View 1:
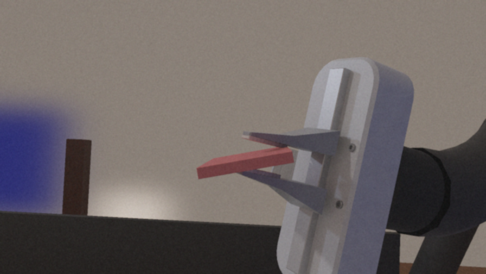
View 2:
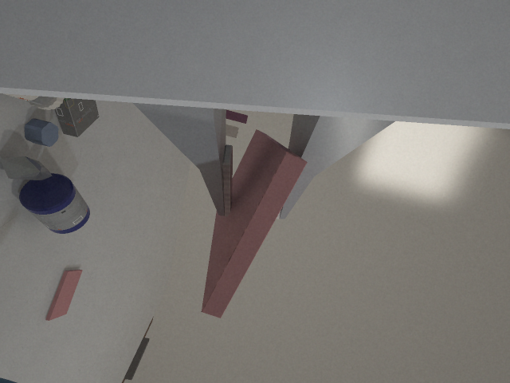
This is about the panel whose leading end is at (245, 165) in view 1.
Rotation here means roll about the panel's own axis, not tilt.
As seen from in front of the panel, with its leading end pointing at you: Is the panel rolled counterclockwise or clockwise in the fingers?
counterclockwise

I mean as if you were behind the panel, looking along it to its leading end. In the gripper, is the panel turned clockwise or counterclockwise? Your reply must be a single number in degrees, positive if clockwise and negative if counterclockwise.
23

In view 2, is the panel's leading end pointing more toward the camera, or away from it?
away

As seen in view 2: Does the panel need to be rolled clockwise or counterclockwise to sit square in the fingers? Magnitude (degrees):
23° counterclockwise
